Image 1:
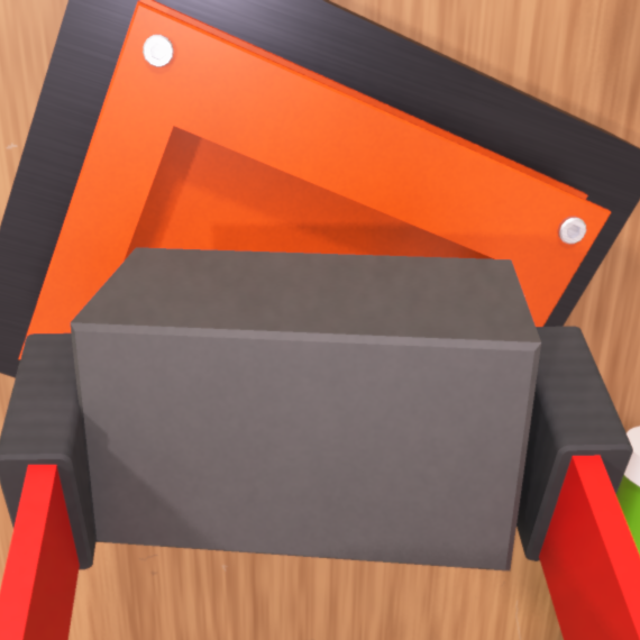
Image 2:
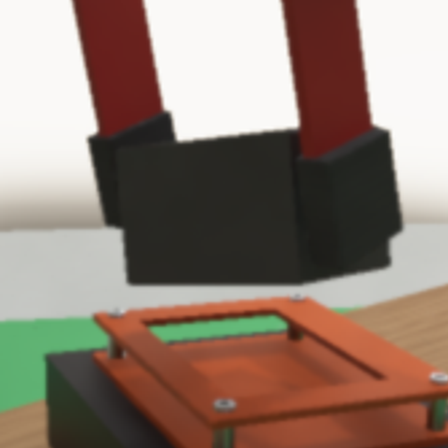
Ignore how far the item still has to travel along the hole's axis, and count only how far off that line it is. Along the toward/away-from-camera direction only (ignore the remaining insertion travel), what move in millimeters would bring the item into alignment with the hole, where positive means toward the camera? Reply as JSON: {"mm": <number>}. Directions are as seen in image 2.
{"mm": -1}
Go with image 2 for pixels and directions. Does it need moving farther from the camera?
Yes.
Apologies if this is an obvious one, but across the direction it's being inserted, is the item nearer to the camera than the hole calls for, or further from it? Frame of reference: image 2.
nearer
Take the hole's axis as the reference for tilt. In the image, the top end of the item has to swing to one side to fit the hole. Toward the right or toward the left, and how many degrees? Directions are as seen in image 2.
Toward the right, 7°
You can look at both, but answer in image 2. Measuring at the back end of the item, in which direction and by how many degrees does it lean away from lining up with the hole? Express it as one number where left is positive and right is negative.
+7°
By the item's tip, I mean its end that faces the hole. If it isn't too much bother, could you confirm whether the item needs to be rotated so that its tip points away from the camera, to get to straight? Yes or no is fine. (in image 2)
Yes
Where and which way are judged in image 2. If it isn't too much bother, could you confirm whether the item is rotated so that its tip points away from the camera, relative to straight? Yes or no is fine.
No
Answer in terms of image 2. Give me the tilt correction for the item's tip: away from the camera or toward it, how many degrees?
Away from the camera, 9°
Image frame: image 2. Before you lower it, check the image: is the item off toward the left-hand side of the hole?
Yes
